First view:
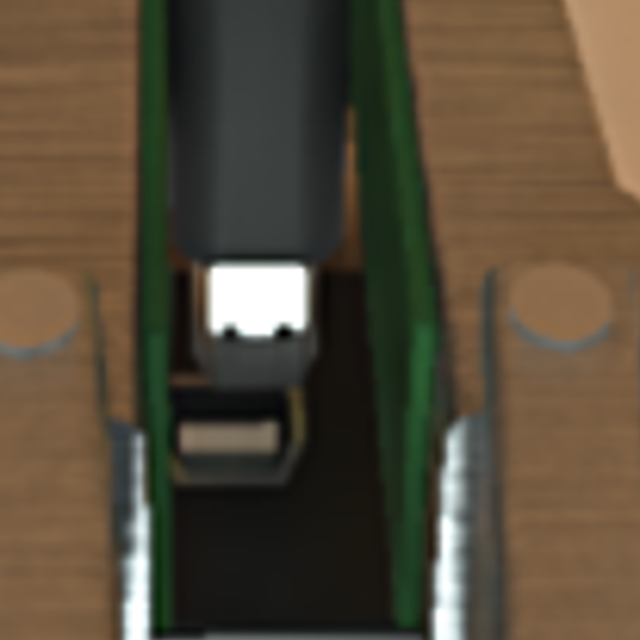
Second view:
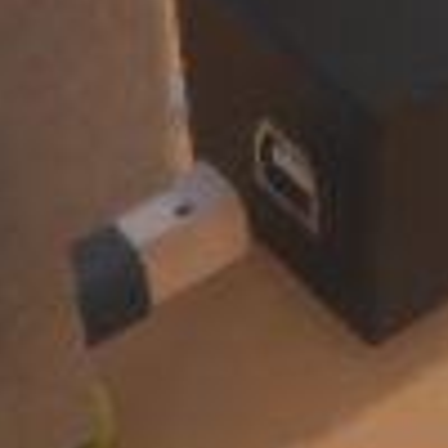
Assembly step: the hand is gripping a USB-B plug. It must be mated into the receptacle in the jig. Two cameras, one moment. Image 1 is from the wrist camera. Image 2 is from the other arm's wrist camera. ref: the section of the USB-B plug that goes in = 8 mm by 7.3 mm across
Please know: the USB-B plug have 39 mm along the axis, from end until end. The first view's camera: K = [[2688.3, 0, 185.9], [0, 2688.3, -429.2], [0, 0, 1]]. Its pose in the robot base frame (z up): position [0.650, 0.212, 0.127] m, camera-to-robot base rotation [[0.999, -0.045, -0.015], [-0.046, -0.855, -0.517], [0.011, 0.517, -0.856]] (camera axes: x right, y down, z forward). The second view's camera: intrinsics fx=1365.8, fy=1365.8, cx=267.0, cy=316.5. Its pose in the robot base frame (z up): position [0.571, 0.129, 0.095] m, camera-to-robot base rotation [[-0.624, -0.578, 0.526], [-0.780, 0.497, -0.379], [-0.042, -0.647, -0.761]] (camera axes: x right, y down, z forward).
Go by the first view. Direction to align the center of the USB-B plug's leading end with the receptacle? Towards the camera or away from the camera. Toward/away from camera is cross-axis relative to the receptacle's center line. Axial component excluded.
towards
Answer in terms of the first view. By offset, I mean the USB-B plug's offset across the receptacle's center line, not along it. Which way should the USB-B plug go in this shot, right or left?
It should go left.
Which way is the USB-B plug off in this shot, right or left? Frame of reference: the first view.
It's off to the right.
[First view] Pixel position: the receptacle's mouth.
(229, 429)
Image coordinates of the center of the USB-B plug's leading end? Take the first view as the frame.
(254, 348)
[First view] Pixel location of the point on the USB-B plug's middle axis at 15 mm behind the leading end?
(256, 180)
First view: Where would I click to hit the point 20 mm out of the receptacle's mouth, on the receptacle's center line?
(230, 209)
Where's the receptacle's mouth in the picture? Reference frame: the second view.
(286, 173)
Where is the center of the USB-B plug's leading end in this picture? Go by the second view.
(225, 201)
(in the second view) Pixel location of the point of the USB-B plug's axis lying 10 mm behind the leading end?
(138, 248)
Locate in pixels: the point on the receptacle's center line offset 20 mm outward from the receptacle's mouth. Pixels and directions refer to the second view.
(111, 267)
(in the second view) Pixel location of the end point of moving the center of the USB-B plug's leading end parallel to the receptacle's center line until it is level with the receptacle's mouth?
(276, 173)
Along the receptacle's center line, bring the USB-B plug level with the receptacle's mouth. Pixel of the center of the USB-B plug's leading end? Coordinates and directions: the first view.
(253, 413)
